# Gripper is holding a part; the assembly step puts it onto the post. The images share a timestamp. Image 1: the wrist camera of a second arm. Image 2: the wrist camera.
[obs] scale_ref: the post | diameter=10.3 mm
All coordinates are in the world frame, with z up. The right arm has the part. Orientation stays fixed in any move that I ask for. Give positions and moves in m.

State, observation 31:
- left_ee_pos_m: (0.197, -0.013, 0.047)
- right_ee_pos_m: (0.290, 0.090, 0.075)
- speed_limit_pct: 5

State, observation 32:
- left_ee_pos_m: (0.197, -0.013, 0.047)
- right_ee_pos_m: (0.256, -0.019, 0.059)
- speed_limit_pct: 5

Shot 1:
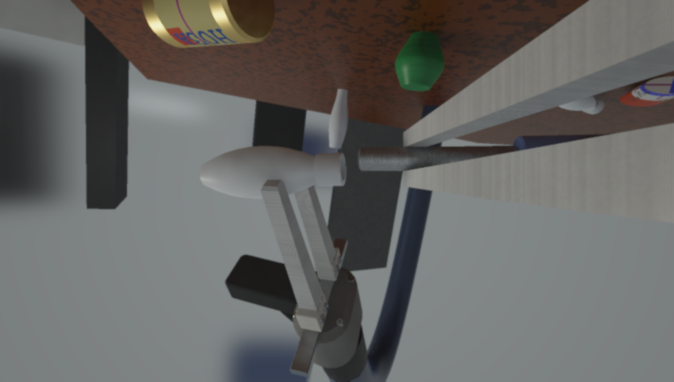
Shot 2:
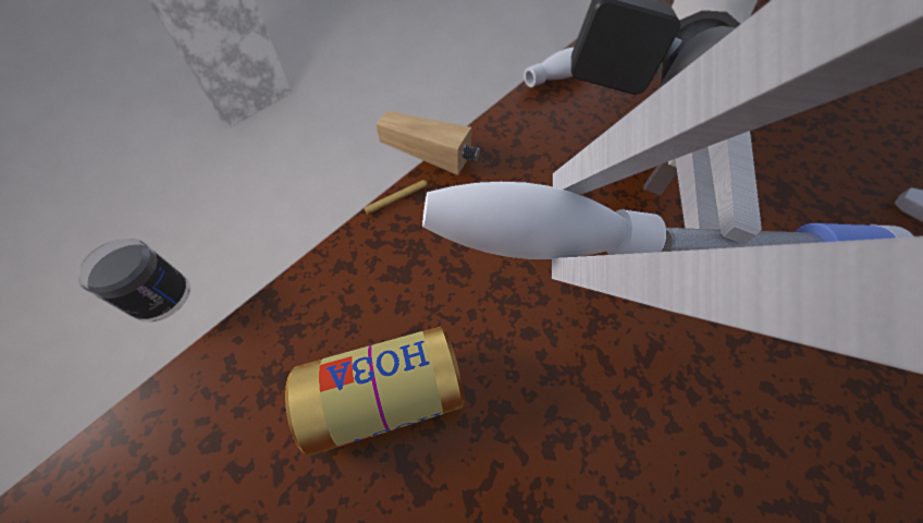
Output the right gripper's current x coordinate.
0.256

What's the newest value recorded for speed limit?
5%
